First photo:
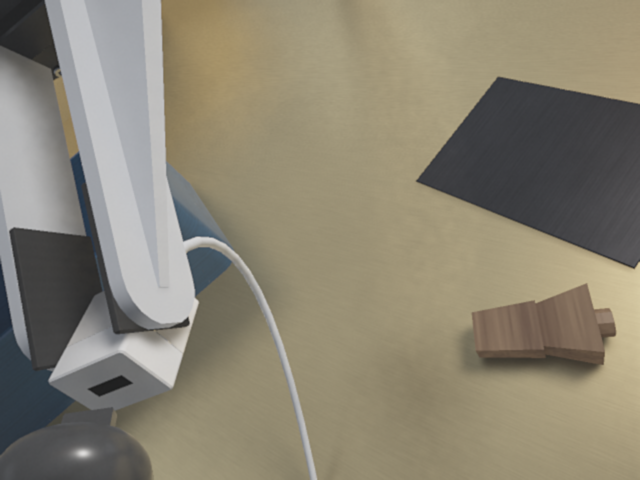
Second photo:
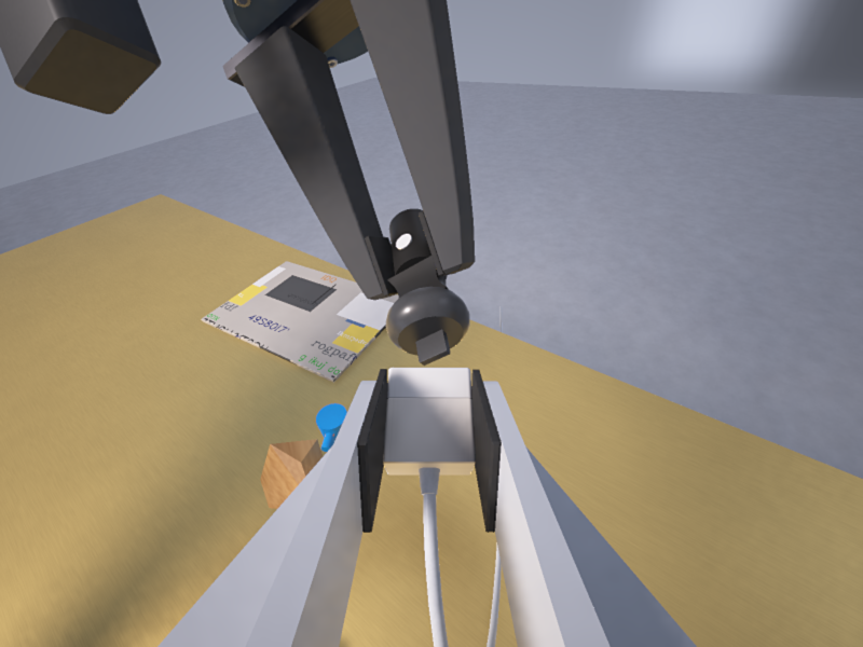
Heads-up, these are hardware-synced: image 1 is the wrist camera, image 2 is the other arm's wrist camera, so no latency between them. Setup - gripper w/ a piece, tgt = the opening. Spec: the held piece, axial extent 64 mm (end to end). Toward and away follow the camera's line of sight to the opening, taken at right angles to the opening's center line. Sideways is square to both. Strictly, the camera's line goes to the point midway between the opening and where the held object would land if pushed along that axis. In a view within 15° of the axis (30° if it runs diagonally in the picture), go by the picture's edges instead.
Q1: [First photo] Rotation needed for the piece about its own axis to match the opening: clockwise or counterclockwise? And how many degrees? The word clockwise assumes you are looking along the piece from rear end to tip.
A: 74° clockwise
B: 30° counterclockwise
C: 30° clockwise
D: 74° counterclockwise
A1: B
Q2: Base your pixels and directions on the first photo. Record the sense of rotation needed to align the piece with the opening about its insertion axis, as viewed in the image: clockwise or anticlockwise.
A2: anticlockwise
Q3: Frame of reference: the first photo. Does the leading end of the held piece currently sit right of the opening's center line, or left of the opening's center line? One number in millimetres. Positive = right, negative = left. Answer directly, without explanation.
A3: -1.3
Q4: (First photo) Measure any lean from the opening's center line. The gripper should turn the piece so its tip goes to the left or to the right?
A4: So the tip goes to the right.
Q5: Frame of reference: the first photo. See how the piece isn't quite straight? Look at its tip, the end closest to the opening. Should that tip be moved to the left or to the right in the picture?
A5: Right
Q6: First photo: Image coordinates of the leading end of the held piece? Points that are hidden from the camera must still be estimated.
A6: x=91, y=413
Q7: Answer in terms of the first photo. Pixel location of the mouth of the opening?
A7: x=110, y=386
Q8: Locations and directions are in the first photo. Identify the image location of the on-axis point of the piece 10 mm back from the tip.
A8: x=79, y=461
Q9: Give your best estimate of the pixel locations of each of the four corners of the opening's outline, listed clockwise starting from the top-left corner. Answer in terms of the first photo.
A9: x=86, y=388, x=121, y=374, x=133, y=383, x=99, y=396
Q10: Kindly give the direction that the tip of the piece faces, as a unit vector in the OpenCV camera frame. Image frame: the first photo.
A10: [-0.15, -0.63, 0.76]
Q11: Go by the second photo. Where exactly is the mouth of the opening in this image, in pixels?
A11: x=429, y=378
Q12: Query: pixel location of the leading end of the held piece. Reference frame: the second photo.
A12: x=434, y=358
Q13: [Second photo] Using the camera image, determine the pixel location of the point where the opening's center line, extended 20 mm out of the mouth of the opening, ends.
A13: x=430, y=321
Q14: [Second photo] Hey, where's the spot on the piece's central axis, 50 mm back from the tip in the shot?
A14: x=414, y=249
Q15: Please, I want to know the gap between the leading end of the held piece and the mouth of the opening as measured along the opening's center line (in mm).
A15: 6.3 mm
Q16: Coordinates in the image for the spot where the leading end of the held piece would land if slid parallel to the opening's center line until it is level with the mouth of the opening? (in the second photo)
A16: x=435, y=377
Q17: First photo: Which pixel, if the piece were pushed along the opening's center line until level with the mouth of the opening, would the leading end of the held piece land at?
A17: x=102, y=386
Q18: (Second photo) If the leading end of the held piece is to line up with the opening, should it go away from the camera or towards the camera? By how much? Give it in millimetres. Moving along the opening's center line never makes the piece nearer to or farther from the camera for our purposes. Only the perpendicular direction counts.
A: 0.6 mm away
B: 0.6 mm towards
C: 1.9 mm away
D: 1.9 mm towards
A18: A
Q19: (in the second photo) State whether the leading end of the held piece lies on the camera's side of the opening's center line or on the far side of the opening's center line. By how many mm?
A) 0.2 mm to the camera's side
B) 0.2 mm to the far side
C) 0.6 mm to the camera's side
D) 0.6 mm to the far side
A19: C
